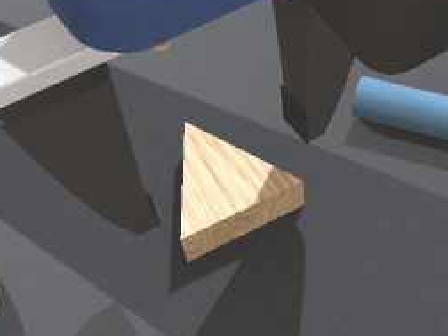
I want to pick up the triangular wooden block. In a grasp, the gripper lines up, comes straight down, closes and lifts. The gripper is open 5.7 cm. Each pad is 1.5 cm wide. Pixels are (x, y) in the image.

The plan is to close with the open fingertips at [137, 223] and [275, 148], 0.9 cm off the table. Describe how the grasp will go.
It's held firmly, and lifts cleanly.
